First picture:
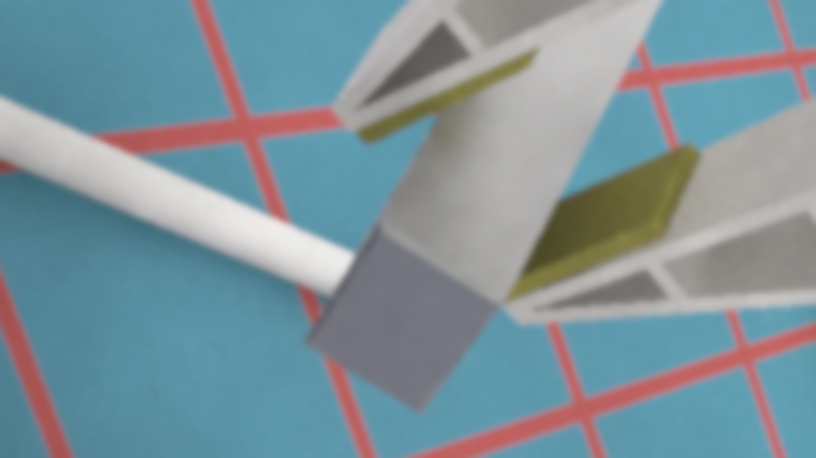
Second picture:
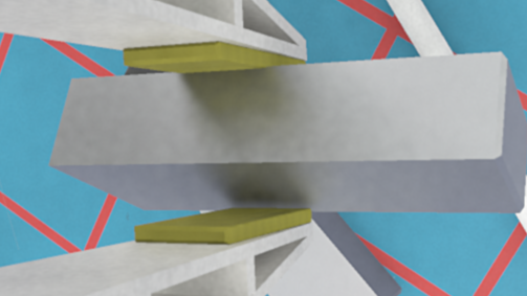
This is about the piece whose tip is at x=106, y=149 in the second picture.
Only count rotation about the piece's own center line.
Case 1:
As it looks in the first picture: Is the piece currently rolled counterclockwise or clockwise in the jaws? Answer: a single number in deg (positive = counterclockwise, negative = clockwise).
23

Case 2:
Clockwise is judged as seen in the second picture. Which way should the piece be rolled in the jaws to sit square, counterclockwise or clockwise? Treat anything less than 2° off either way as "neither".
counterclockwise
